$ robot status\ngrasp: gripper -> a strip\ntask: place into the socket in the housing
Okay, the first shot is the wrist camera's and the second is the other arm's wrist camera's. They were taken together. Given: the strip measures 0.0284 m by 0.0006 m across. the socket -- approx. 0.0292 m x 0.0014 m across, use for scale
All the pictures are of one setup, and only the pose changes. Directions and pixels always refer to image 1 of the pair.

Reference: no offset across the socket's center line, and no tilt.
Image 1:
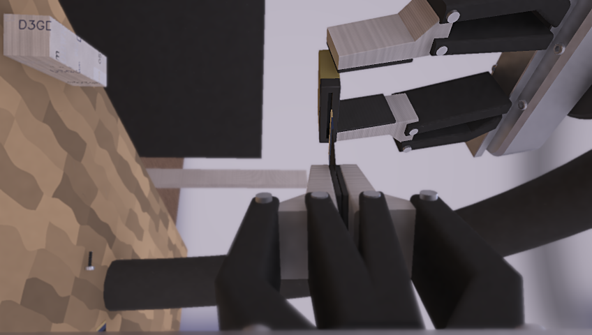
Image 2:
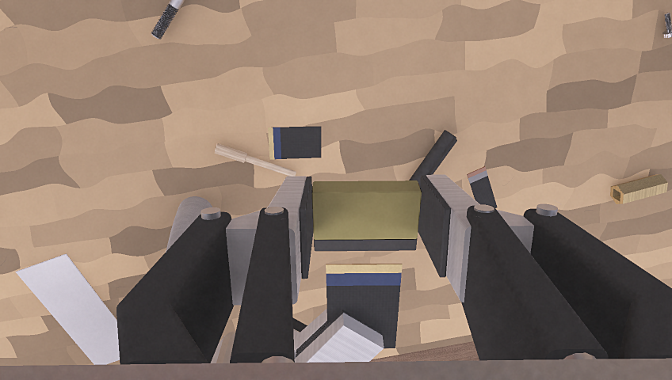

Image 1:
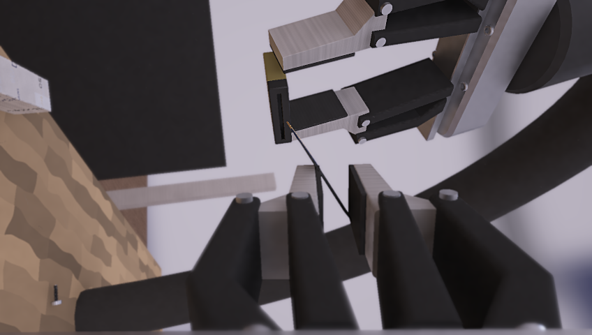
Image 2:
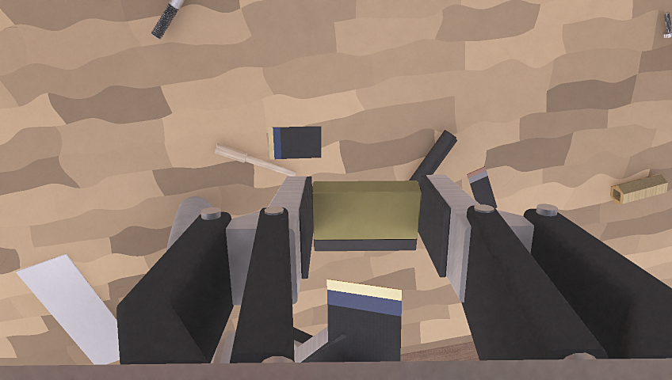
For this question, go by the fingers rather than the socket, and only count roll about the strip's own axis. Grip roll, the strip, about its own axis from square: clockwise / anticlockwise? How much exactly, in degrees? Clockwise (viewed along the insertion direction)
21 degrees anticlockwise
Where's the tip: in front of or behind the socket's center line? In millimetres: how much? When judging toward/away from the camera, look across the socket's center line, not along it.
0 mm
